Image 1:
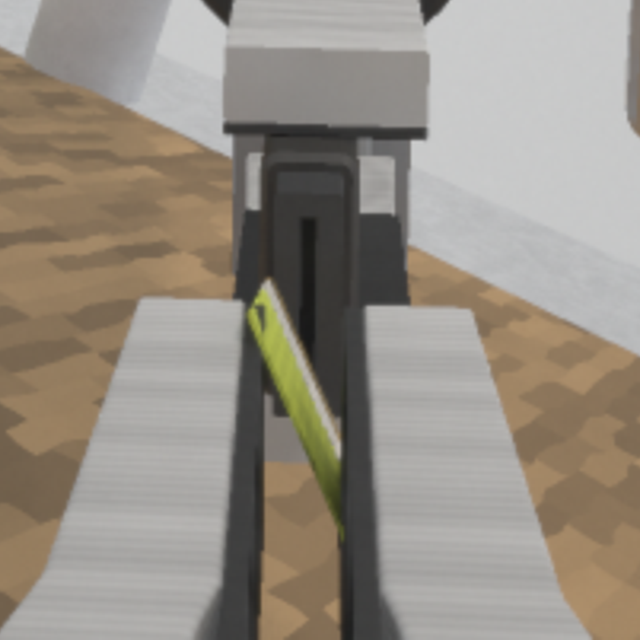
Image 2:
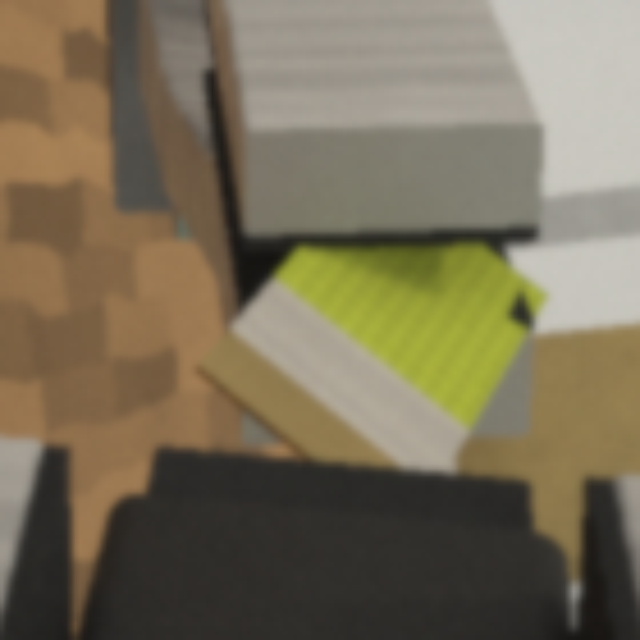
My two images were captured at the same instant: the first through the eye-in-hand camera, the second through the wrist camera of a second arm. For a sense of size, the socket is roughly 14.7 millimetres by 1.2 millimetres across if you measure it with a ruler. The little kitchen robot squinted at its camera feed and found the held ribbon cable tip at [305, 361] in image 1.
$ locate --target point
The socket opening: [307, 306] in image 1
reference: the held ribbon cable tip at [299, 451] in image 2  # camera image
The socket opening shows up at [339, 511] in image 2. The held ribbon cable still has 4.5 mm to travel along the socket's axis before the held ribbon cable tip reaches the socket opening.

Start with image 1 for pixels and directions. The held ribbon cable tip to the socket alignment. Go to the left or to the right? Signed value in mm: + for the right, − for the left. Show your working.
Tip at [305, 361], socket at [307, 306]
Gap along the axis ≈ 4.5 mm
Pushed straight in, it lands at [306, 334]
Its miss has a component of 0.3 px to the left
Scale that way ≈ 12.0 px/mm
Offset = 0.3 / 12.0 = 0.0 mm
=> 0.0

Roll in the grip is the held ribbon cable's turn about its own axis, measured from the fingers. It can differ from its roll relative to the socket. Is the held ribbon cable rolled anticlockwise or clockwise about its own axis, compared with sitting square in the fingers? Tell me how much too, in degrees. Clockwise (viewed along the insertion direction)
26 degrees anticlockwise

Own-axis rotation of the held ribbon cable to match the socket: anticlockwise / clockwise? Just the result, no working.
Clockwise

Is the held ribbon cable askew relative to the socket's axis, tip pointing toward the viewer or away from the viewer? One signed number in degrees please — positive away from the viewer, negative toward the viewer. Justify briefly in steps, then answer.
If it were straight, the held ribbon cable would be seen about 27° from end-on
It's seen about 8° from end-on
Its back end leans 27 - 8 = 19° toward the viewer, so its tip points away from the viewer
=> 19
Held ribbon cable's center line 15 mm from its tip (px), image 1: [300, 394]
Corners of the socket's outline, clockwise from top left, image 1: [301, 219], [316, 220], [313, 391], [298, 391]
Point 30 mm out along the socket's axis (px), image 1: [301, 532]
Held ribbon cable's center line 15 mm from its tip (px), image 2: [398, 313]
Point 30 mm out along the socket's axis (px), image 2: [365, 210]
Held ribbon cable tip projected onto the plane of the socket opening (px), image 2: [292, 508]
